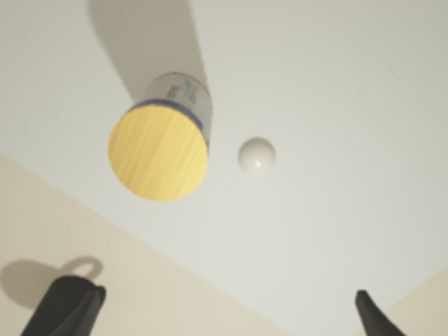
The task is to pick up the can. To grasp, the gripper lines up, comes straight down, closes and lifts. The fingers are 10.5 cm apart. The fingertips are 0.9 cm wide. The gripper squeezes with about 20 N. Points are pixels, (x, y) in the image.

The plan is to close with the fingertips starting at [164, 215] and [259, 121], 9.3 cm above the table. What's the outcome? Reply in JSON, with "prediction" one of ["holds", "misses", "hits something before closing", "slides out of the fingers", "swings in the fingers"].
{"prediction": "slides out of the fingers"}
